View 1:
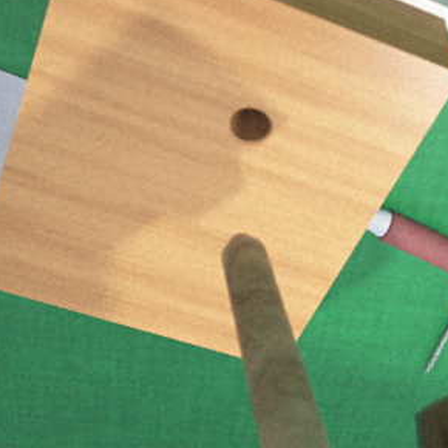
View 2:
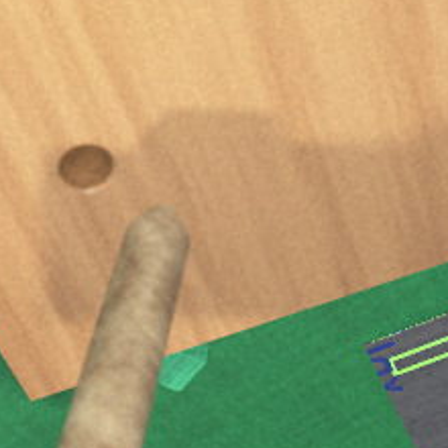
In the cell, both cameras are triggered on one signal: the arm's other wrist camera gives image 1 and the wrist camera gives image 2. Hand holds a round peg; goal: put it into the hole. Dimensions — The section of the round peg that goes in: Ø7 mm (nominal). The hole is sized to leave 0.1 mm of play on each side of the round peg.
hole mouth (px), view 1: (249, 126)
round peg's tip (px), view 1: (240, 242)
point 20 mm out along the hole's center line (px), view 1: (238, 201)
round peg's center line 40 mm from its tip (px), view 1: (288, 422)
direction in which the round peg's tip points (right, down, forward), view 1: [-0.25, -0.29, 0.92]
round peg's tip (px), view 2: (163, 216)
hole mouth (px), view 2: (86, 169)
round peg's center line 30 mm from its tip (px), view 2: (108, 418)
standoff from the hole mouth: 19.0 mm
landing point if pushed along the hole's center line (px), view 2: (138, 126)
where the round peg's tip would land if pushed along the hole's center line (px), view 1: (250, 168)
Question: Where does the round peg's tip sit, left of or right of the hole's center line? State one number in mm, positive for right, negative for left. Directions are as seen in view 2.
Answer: 7.8
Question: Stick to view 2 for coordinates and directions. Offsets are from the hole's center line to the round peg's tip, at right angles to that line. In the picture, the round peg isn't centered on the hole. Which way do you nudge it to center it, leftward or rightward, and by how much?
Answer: Leftward, 7.8 mm
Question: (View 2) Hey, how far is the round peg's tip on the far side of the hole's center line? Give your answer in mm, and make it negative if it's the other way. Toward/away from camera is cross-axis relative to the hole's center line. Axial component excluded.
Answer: -4.9
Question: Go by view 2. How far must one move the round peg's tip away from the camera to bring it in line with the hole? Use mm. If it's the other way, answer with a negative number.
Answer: 4.9
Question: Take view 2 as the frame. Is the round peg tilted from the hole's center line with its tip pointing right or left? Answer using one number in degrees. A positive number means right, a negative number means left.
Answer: 19
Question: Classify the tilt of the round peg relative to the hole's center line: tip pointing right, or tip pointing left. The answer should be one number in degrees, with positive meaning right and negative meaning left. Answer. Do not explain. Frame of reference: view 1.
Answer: -11
